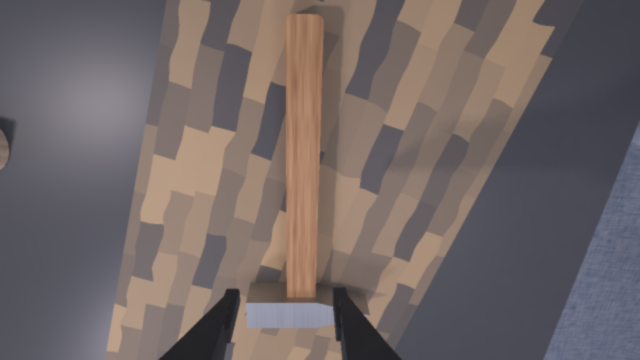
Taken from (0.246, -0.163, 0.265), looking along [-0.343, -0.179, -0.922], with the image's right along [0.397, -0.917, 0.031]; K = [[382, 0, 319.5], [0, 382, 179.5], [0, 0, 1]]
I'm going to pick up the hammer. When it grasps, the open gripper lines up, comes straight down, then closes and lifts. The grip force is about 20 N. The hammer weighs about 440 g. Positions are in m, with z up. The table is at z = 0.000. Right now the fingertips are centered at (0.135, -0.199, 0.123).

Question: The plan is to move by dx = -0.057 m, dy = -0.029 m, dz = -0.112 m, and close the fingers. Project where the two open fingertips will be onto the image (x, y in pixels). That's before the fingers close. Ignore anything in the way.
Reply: (275, 266) and (328, 266)

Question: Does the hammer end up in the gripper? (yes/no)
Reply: yes
